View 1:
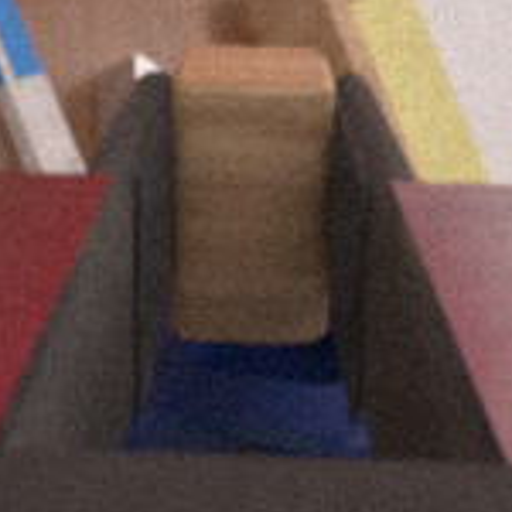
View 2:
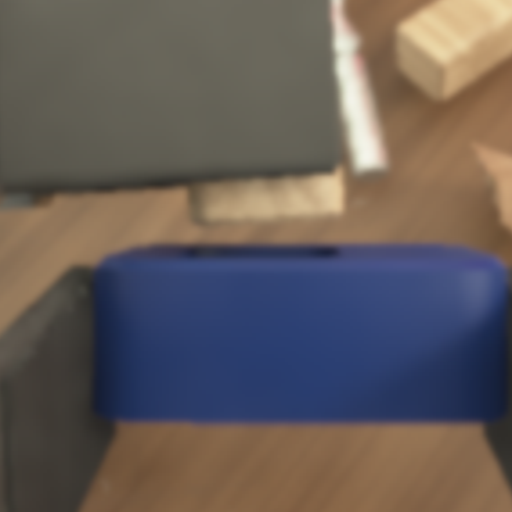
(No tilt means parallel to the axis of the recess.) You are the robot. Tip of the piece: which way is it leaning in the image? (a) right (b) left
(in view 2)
a
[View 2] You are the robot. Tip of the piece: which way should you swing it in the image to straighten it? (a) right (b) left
b
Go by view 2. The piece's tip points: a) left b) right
b
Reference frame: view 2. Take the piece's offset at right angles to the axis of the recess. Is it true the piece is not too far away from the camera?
No
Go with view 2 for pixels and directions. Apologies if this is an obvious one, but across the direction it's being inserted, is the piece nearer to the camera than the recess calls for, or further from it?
further
